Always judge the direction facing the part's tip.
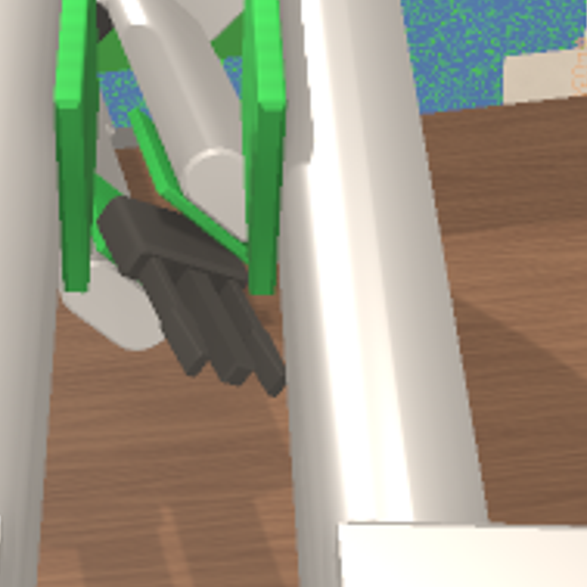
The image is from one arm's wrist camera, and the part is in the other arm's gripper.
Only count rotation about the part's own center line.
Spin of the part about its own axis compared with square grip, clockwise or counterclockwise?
Counterclockwise

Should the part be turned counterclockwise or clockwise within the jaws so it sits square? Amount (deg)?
15 degrees clockwise
